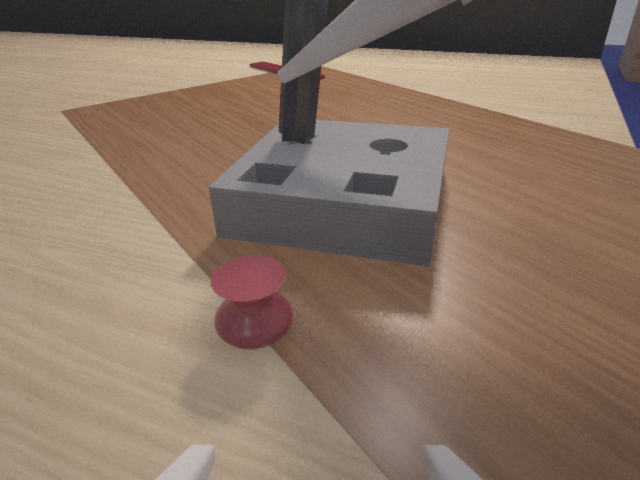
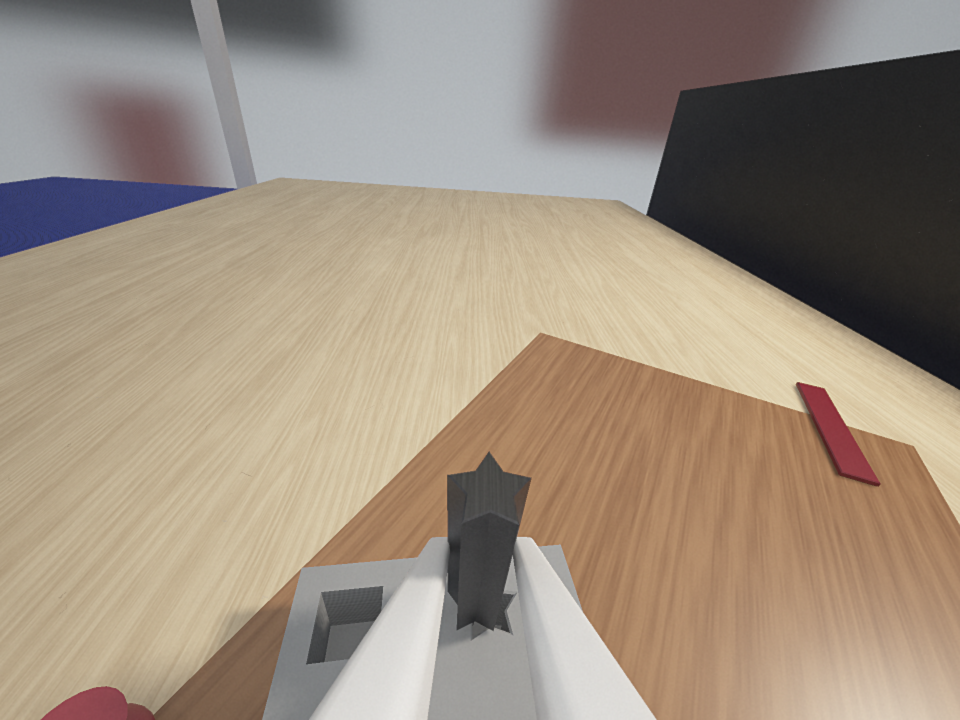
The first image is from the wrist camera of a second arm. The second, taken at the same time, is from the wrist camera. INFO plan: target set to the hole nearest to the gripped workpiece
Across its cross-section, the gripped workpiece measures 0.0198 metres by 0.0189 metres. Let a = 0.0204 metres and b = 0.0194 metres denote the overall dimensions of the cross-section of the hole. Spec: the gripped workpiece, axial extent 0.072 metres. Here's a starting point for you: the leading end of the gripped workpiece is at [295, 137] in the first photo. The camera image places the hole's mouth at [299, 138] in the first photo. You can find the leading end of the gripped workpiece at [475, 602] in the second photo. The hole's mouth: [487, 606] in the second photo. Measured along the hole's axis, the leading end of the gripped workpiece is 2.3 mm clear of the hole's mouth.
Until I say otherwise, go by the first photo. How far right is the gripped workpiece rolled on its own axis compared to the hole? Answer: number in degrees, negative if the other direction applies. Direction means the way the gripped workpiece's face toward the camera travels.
-7

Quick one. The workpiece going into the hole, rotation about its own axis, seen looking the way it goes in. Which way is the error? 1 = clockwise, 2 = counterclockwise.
1

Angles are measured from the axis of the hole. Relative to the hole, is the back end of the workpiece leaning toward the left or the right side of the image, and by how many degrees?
Toward the right side, 7 degrees

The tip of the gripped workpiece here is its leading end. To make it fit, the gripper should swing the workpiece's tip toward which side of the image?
Right

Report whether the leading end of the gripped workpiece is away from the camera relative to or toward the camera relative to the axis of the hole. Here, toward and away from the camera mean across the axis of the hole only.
Toward

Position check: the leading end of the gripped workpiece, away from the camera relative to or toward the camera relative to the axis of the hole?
Toward

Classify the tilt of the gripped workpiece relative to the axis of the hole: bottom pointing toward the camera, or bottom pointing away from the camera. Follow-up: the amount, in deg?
4° away
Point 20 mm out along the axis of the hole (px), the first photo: [297, 101]
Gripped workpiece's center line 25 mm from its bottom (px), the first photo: [298, 91]
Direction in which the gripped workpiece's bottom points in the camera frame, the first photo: [-0.10, 0.81, 0.58]
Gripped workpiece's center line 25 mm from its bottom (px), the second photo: [479, 573]
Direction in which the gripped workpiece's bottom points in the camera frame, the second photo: [-0.05, 0.77, 0.64]
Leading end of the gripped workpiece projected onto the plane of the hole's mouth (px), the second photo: [474, 606]
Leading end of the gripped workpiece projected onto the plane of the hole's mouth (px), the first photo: [295, 141]
